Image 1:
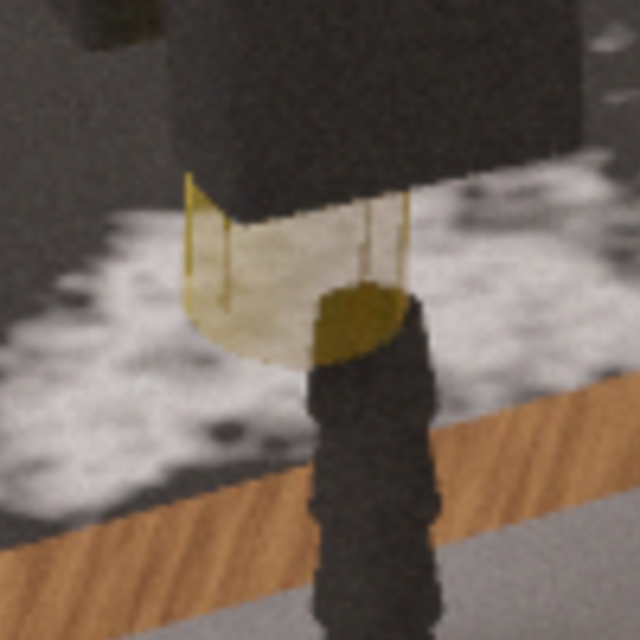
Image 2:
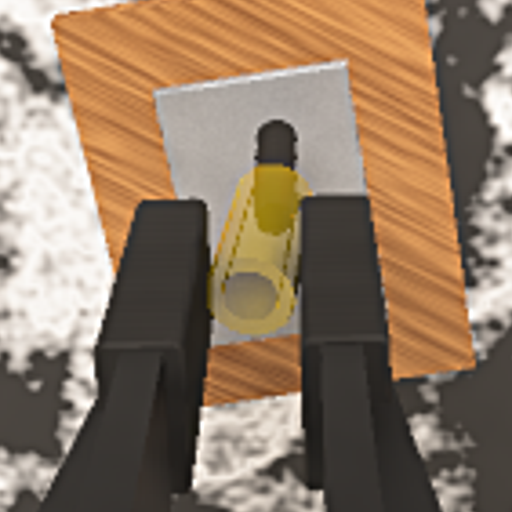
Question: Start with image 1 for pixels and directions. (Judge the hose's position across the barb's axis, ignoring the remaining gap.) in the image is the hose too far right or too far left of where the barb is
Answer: too far left
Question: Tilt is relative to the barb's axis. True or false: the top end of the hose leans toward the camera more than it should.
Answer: True
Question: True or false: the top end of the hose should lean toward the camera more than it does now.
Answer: False
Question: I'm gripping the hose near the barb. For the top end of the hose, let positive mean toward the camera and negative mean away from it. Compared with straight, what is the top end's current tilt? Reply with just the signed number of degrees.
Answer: 7
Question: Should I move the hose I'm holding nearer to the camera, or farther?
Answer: I should move it farther.
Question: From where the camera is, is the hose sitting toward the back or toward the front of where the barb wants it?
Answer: front
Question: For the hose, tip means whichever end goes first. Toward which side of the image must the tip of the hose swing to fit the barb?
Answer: Right
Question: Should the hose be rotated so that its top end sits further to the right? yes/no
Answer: no
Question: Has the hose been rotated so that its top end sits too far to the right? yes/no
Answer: yes
